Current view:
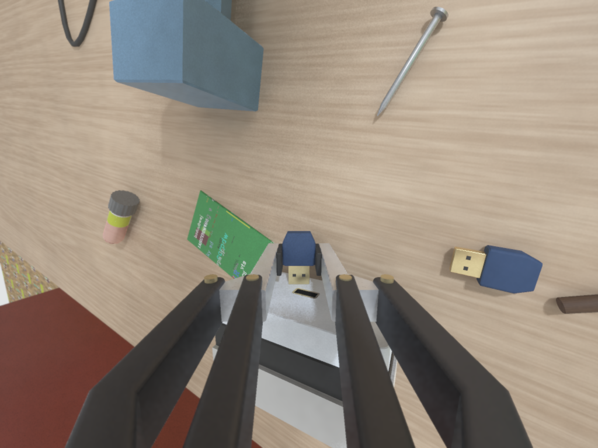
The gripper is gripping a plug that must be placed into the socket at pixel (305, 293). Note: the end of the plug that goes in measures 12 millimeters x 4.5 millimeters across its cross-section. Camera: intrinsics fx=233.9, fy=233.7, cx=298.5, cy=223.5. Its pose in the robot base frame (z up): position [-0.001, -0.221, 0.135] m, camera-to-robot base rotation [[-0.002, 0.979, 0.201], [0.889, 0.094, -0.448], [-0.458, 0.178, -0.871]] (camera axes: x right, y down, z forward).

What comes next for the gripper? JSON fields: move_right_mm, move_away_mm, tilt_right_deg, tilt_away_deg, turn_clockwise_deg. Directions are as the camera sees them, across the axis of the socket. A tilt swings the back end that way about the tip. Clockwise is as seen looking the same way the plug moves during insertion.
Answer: {"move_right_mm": 3.9, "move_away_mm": -12.0, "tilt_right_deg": 0, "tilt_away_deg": 0, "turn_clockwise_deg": 27}
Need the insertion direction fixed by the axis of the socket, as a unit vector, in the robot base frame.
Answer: [1.00, 0.00, 0.00]
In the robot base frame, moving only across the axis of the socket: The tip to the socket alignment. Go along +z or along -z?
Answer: +z
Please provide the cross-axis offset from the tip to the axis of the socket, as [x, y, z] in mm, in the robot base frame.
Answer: [0.0, 8.8, 9.0]
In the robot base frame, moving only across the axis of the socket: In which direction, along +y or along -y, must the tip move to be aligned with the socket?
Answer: +y
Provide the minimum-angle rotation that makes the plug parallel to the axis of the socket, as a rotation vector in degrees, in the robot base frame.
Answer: [0, 0, 0]
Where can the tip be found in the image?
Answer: (299,282)
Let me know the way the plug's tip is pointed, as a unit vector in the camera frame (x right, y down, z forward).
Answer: [0.00, 0.98, 0.20]
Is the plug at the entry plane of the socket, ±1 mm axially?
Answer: Yes
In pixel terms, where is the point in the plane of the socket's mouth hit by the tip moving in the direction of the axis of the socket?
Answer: (298,283)
